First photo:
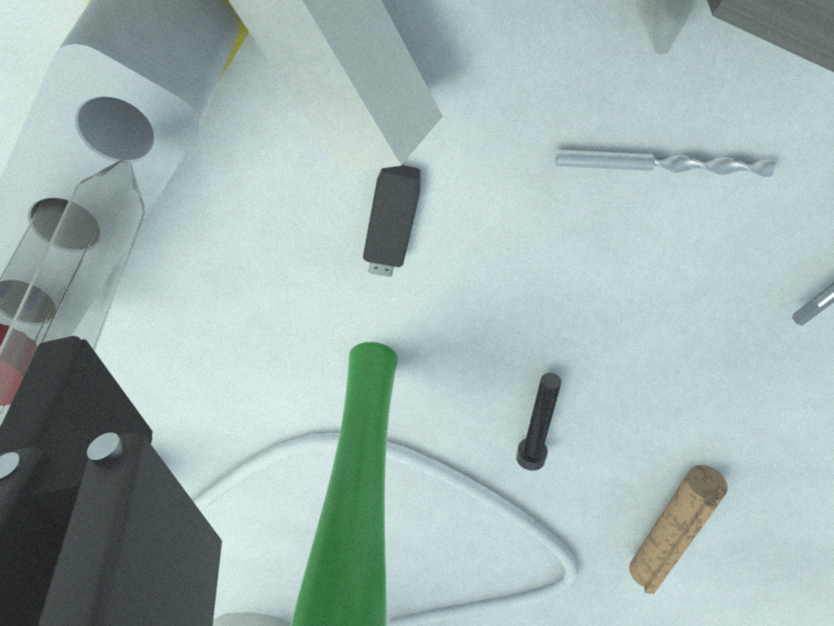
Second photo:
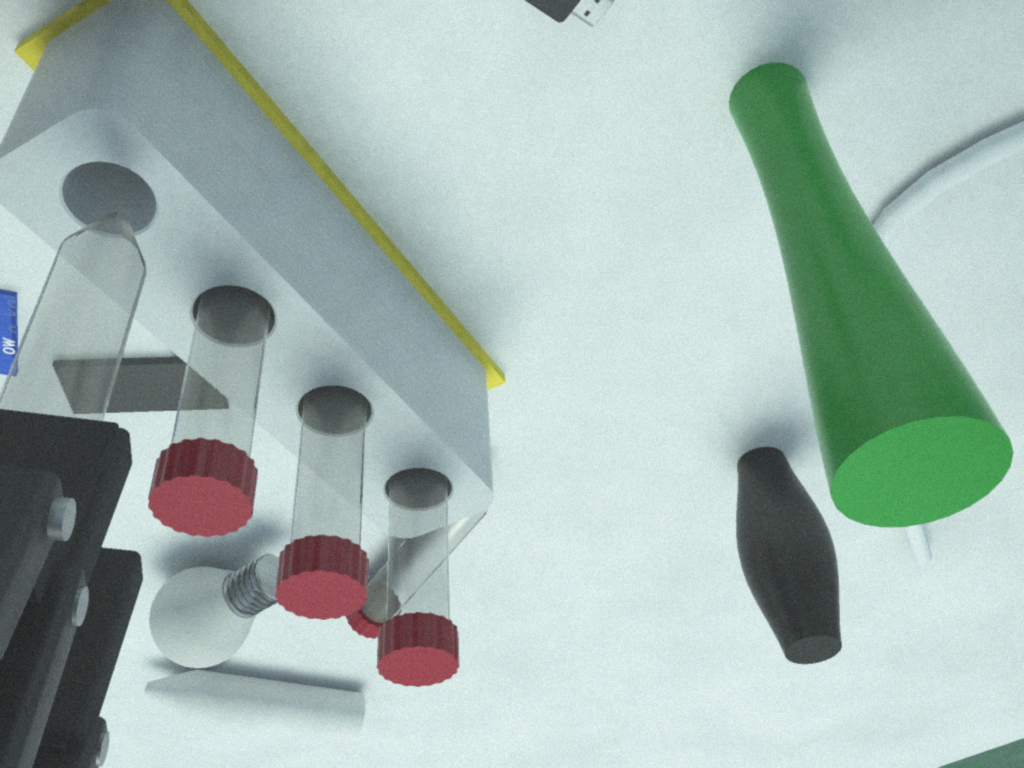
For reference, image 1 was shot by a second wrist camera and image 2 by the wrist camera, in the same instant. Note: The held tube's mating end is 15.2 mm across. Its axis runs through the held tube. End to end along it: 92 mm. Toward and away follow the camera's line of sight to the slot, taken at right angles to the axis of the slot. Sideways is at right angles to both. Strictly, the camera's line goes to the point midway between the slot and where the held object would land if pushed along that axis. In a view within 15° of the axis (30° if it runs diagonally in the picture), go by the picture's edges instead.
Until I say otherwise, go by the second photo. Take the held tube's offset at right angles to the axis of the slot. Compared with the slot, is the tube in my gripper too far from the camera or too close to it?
It's too close to the camera.
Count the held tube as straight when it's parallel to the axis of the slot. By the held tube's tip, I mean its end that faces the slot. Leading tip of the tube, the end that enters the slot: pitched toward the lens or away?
Away
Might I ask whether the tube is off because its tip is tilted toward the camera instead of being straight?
No
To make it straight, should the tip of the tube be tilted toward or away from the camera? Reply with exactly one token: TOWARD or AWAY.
TOWARD
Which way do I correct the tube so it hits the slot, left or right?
left
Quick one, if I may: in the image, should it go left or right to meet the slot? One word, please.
left
